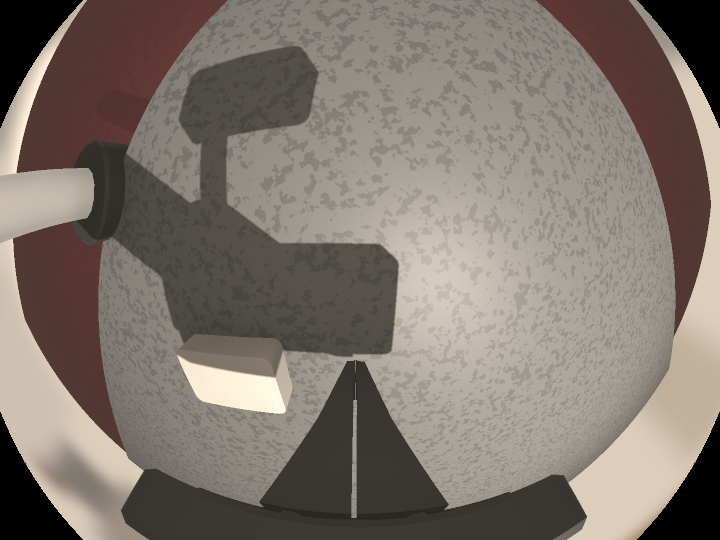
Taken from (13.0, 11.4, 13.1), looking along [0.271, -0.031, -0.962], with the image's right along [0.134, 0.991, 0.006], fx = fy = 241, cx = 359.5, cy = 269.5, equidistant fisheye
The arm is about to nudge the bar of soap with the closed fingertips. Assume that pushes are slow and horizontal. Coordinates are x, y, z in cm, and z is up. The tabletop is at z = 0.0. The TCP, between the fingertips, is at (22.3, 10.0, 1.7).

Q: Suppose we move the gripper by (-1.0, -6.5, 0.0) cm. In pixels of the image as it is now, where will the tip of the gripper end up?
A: (252, 362)

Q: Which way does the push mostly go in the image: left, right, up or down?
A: left

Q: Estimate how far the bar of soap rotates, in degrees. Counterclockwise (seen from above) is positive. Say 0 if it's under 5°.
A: 8
